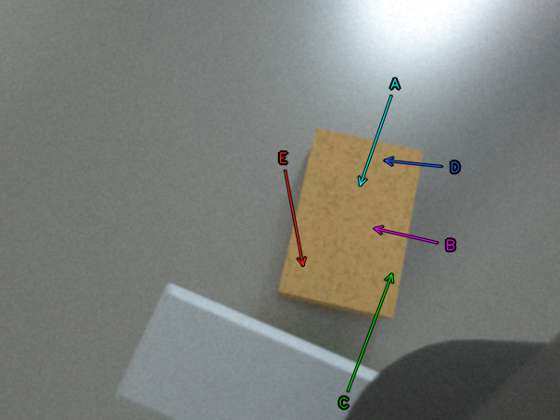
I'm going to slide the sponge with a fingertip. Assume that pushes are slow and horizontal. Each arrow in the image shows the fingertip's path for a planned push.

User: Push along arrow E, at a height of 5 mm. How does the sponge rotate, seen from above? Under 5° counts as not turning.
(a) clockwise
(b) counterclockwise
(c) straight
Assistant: b
